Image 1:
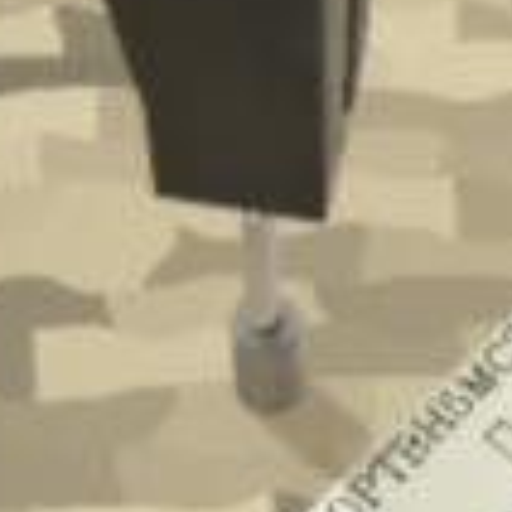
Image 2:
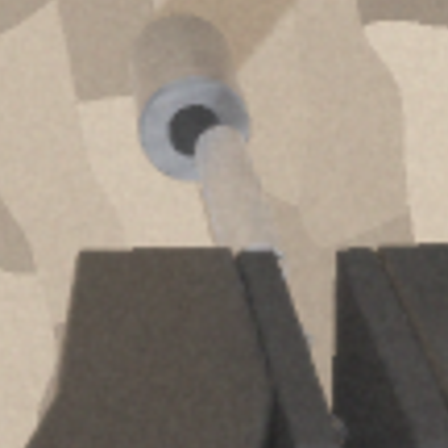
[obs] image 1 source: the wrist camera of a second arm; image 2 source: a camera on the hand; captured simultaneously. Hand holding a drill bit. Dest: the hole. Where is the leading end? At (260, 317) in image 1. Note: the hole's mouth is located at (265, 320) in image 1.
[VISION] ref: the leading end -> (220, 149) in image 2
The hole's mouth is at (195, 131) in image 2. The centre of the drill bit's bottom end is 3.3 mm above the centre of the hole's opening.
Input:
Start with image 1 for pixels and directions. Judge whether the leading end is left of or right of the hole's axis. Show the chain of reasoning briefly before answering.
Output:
Leading end at (260, 317), hole at (265, 320)
Gap along the axis ≈ 3.3 mm
Pushed straight in, it lands at (261, 331)
Its miss has a component of 5.1 px left
Scale that way ≈ 7.52 px/mm
Offset = 5.1 / 7.52 = 0.7 mm
Answer: left

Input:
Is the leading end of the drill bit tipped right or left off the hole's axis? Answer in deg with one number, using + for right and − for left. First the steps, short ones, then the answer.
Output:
Leading end at (260, 317)
20 mm back along its center line: (260, 226)
If it were straight, that would be at (254, 223)
The difference has a component of 5.9 px right
At about 8.07 px/mm, that's 5.9 / 8.07 = 0.7 mm
Its tail end leans asin(0.7 / 20) = 2° that way, so its leading end points left
Answer: -2

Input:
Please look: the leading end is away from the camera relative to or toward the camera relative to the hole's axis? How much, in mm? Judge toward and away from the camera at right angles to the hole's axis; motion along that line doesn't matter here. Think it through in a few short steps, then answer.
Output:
Image 1: leading end at (260, 317), hole at (265, 320)
Image 2: leading end at (220, 149), hole at (195, 131)
Let g be the gap along the axis, d the offset away from image 1's camera, and s the offset to the right in image 1
s ≈ -0.7 mm
In image 1 it looks 0.5 mm out along the axis: 0.59 g + 0.81 d = 0.5
In image 2 it looks 1.8 mm across the axis (right is positive): -1.0 d - 0.03 s = 1.8
Solving: g = 3.3 mm, d = -1.8 mm
Answer: toward, 1.8 mm

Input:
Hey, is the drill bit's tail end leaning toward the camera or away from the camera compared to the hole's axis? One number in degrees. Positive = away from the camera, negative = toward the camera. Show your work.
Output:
Leading end at (260, 317)
20 mm back along its center line: (260, 226)
If it were straight, that would be at (254, 223)
The difference has a component of 3.5 px toward the camera
At about 6.31 px/mm, that's 3.5 / 6.31 = 0.6 mm
Its tail end leans asin(0.6 / 20) = 2° that way, so its leading end points away from the camera
Answer: -2
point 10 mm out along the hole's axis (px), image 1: (262, 275)
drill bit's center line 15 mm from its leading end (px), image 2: (244, 224)
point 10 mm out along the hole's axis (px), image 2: (206, 182)
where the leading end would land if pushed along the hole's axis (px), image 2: (216, 133)
